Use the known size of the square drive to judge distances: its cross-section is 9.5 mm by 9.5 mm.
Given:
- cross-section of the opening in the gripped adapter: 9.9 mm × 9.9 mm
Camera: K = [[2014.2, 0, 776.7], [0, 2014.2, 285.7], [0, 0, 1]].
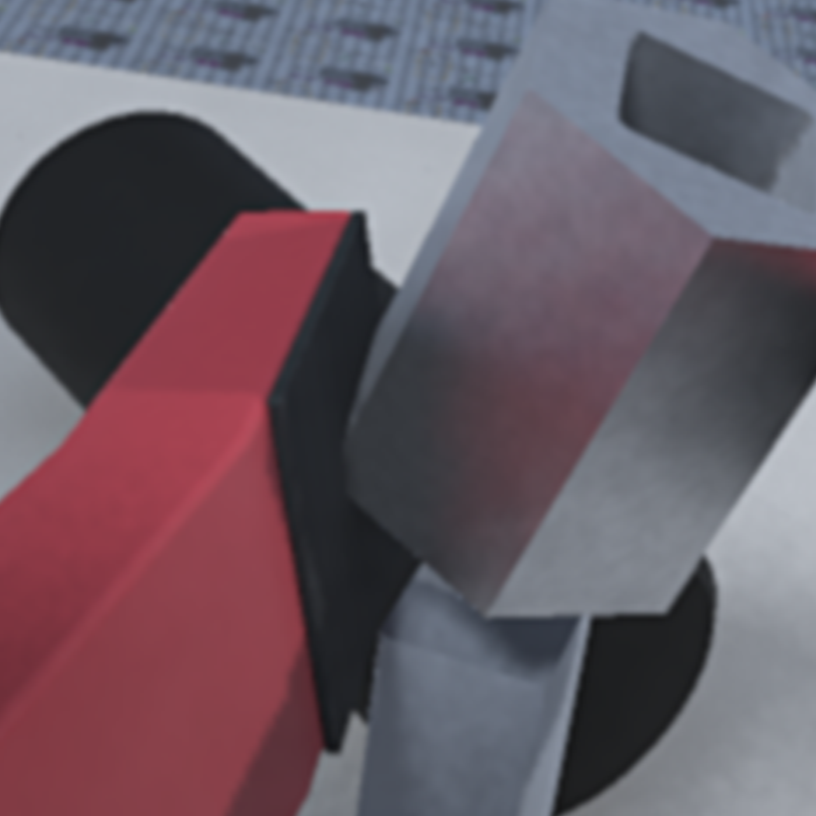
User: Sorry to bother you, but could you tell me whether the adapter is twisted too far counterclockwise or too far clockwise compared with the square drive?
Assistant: Counterclockwise
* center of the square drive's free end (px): [491, 608]
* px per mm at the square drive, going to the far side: 11.7
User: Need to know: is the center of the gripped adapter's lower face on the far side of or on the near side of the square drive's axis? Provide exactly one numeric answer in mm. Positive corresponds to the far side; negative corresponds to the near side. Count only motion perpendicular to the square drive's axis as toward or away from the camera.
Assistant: -3
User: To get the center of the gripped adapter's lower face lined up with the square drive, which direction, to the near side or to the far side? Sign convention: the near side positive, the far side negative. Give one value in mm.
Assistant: -3
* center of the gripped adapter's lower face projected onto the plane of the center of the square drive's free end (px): [483, 642]
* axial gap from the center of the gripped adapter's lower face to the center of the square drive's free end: 10 mm
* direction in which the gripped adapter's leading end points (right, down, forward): [-0.47, 0.75, 0.47]
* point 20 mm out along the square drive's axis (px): [543, 298]
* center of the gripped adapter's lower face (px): [509, 484]
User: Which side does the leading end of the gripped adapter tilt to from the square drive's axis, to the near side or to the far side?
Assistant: far side
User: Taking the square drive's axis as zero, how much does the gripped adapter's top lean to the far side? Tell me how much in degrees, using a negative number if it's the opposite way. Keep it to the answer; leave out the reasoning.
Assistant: -3
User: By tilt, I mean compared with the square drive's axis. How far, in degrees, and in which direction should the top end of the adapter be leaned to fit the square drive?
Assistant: 16° to the left
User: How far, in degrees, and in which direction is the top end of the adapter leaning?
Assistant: 16° to the right
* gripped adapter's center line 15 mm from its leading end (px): [637, 264]
